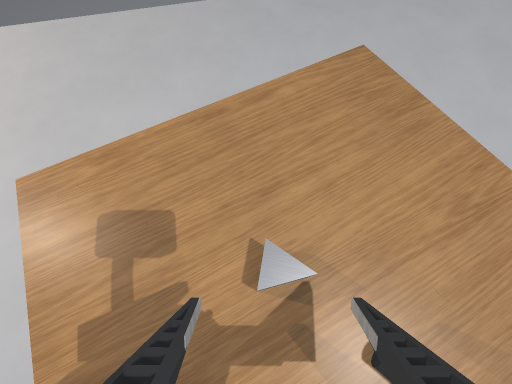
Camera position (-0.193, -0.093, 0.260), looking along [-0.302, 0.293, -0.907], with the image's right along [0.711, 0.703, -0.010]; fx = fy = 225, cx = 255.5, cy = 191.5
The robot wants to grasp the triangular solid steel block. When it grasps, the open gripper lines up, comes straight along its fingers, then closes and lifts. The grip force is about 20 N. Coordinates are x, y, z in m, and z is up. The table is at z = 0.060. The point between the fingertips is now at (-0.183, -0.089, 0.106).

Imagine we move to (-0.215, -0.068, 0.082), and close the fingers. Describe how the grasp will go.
It slips out of the fingers as they lift.

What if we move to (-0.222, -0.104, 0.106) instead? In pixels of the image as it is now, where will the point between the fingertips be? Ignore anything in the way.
(215, 274)

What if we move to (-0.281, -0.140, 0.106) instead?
(118, 249)
